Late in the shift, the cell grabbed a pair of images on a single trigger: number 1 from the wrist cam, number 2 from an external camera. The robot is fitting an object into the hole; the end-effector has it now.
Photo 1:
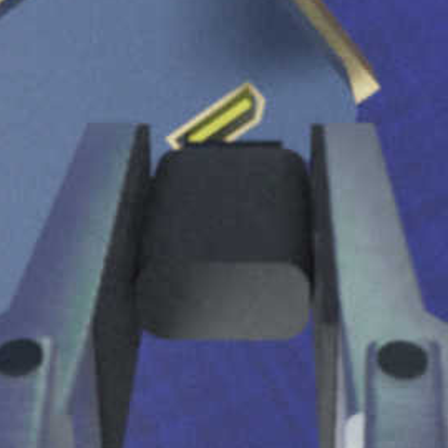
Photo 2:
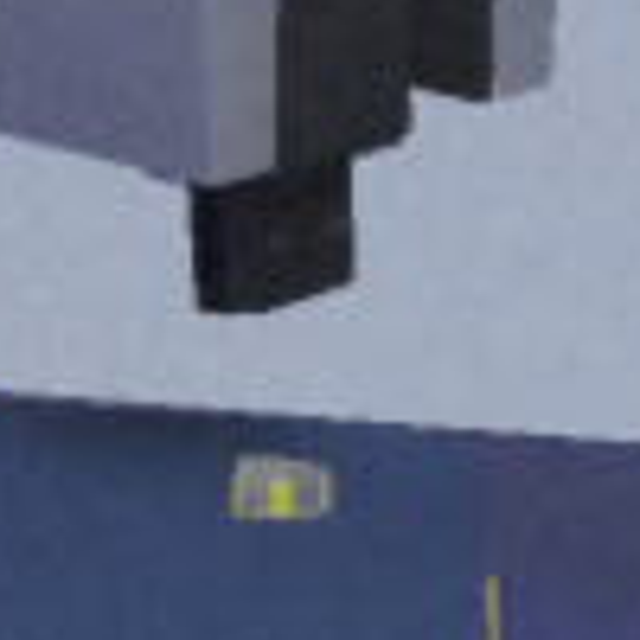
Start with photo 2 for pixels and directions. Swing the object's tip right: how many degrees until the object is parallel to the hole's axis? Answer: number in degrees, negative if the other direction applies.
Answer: -5

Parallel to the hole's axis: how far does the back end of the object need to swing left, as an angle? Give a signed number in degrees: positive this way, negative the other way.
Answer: -5

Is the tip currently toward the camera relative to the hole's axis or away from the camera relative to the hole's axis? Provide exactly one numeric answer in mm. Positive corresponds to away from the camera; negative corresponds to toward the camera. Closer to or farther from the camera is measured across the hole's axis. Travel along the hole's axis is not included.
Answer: 2.6

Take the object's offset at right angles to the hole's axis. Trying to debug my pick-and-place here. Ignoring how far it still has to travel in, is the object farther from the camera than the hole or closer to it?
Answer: Farther

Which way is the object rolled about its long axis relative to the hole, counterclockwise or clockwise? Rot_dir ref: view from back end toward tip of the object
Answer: Clockwise

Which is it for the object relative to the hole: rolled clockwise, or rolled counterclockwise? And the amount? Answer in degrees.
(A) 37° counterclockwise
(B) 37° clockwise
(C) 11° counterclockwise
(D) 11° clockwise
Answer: B

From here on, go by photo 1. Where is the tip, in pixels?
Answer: (234, 153)

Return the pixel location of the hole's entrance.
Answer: (219, 124)

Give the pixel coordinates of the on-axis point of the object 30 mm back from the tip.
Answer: (225, 260)

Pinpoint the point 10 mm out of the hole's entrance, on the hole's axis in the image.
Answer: (220, 156)

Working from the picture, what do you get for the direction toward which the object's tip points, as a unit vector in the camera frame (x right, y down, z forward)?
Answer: [0.02, -0.27, 0.96]

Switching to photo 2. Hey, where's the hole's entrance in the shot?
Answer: (282, 489)

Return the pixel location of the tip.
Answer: (286, 294)

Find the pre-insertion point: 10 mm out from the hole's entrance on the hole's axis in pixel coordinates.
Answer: (287, 339)

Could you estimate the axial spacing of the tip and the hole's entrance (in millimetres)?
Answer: 12.4 mm

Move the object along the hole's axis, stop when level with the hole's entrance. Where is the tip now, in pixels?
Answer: (280, 479)

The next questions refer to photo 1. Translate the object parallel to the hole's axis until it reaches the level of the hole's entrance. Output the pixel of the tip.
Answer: (232, 114)

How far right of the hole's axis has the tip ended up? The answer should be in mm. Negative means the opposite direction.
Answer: 2.0
